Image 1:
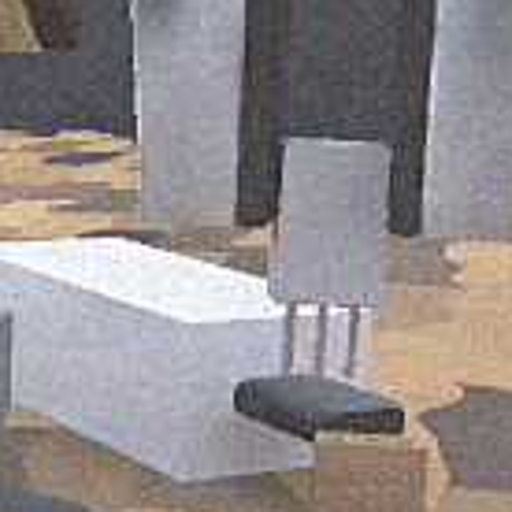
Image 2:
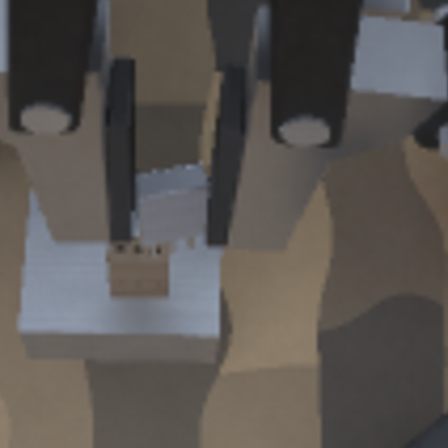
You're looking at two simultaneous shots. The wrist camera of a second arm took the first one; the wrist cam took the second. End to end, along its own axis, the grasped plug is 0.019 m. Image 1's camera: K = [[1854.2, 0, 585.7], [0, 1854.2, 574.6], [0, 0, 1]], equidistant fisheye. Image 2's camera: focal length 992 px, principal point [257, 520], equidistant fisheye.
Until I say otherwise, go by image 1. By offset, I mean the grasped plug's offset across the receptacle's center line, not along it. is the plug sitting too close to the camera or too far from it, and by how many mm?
too far from the camera, 2.4 mm

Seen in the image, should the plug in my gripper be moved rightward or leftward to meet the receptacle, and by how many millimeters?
Rightward, 4.6 mm

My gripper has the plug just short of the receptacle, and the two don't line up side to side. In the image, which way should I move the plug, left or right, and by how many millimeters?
Right, 4.6 mm
